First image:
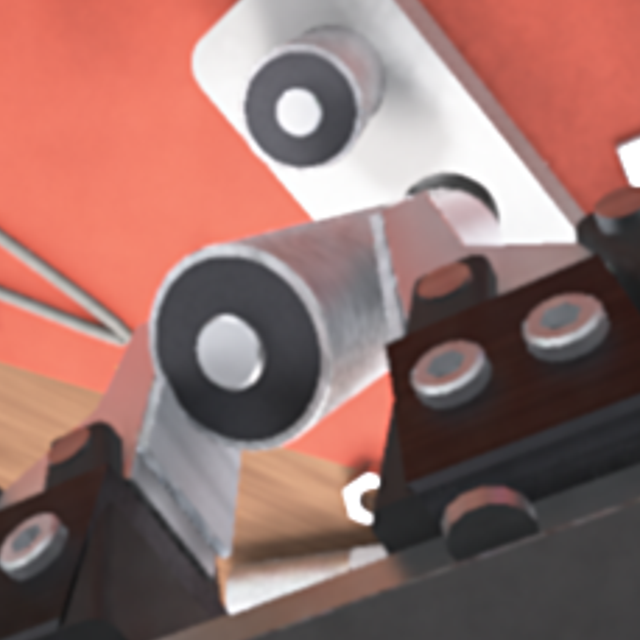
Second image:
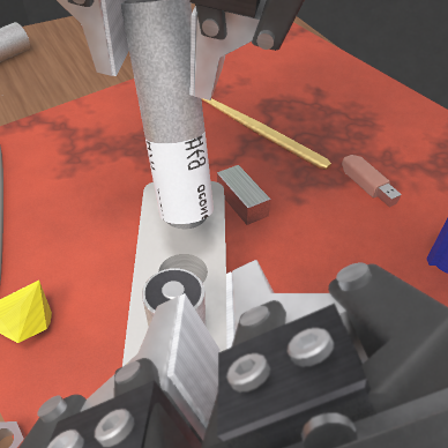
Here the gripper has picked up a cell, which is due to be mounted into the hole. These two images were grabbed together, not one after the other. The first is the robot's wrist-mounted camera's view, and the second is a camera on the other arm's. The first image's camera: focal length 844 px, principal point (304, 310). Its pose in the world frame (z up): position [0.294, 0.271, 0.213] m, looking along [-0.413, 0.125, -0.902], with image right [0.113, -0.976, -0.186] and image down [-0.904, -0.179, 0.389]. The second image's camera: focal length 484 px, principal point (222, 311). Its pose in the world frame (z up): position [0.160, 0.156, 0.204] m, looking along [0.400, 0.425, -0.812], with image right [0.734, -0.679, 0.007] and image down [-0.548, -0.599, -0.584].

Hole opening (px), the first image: (447, 222)
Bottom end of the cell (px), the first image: (444, 250)
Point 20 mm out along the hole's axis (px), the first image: (444, 254)
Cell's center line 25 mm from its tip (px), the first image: (393, 274)
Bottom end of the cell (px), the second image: (186, 212)
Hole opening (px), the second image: (183, 272)
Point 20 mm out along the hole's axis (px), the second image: (180, 239)
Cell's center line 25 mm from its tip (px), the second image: (177, 147)
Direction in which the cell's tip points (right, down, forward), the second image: [0.09, 0.80, 0.60]
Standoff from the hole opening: 31.5 mm
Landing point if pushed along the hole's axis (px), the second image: (190, 266)
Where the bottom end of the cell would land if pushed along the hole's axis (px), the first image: (449, 200)
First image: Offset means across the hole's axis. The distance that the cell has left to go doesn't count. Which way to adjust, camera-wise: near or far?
Far.
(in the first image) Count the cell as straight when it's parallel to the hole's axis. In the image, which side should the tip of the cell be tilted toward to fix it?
Left
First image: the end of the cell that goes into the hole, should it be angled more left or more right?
left
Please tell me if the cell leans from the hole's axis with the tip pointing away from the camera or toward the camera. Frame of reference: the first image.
Away
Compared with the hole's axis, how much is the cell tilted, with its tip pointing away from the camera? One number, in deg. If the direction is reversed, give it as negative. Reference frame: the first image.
9
